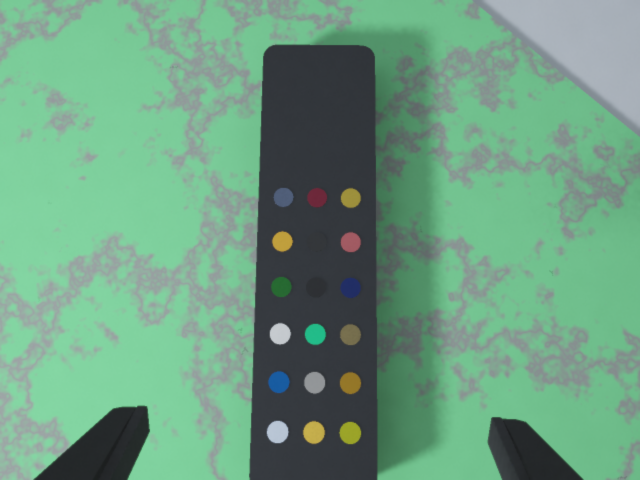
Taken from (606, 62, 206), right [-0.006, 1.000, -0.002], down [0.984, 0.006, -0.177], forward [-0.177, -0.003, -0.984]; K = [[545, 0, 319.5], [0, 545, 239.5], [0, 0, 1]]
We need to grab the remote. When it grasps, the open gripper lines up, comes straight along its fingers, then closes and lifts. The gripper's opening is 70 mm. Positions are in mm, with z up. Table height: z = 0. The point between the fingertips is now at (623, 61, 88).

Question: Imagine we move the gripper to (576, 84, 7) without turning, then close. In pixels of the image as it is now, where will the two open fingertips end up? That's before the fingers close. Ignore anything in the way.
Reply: (286, 253) and (476, 259)

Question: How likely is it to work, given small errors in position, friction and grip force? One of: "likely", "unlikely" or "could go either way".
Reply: unlikely
